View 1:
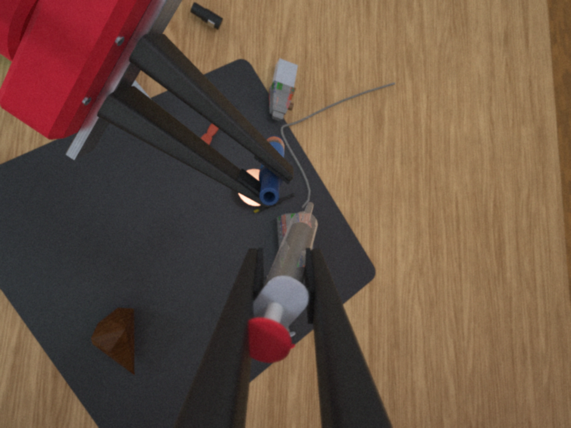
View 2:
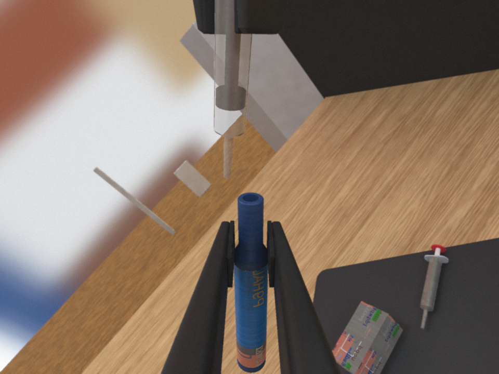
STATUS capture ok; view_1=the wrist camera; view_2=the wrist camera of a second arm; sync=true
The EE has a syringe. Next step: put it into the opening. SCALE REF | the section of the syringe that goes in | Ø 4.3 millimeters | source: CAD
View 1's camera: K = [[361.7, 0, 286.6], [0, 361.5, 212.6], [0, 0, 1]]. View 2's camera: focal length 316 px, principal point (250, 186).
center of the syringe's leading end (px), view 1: (310, 204)
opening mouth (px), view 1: (269, 197)
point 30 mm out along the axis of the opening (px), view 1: (266, 224)
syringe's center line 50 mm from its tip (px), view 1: (295, 251)
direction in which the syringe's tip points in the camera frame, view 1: [0.19, -0.41, 0.89]
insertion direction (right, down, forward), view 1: [0.00, -0.46, 0.89]
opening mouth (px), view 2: (250, 197)
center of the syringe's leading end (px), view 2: (227, 176)
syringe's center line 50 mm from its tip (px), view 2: (232, 62)
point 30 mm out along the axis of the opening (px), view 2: (250, 123)
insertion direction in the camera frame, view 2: [0.00, 0.90, 0.43]
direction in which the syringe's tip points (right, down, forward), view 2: [-0.08, 0.81, 0.58]
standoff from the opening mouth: 0.5 mm
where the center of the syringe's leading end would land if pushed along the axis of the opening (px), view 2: (227, 177)
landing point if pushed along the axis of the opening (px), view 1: (310, 204)
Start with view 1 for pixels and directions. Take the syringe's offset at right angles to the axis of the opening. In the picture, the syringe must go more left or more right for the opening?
More left
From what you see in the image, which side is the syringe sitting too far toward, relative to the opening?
The right
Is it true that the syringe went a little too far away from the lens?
Yes
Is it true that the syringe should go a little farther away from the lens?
No
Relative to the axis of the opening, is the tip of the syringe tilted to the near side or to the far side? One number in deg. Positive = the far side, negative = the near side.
3
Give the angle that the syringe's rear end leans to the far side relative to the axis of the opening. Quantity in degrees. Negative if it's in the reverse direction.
-3
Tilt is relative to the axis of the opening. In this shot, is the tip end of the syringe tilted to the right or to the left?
It's tilted to the right.
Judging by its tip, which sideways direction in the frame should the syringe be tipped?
Left
